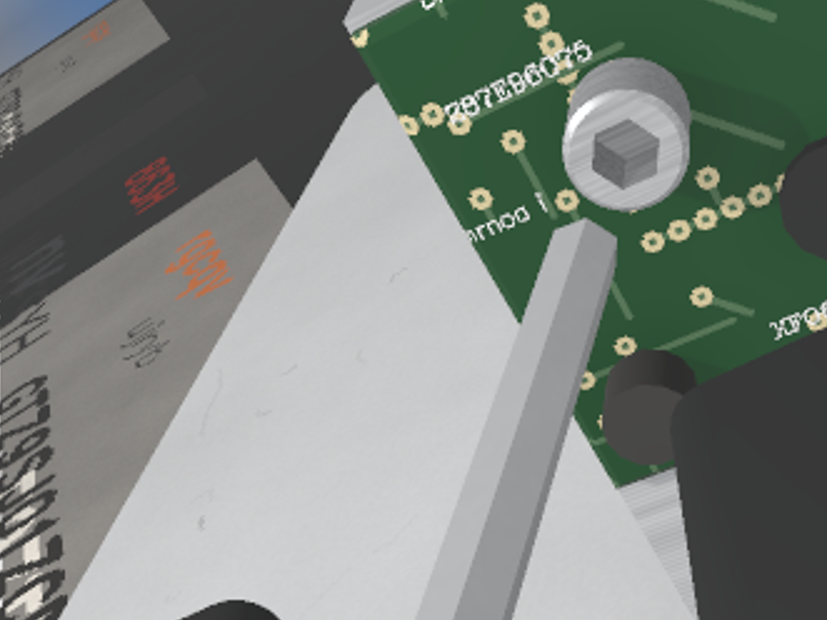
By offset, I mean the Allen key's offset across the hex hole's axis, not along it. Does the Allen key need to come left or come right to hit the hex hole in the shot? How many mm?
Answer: Right, 1.5 mm

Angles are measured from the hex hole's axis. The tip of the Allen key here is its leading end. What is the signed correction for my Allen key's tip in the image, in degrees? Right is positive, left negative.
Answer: -5.9°

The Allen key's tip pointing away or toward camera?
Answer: toward

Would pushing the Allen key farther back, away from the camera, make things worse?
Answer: No
